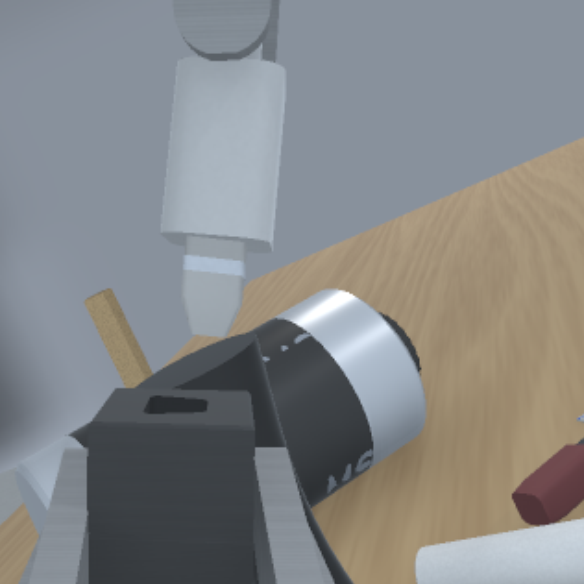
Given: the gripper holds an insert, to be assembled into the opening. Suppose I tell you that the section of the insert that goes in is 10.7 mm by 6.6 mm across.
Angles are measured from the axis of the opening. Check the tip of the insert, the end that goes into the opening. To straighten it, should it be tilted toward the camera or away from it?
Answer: Away from it
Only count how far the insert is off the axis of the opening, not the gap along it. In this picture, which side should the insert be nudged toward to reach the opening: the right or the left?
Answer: It should be nudged toward the left.
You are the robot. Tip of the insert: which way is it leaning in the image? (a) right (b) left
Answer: b
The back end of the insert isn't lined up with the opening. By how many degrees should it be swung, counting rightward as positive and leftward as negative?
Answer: -5°
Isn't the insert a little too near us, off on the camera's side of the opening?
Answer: Yes
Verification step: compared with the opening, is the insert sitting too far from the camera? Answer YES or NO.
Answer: NO
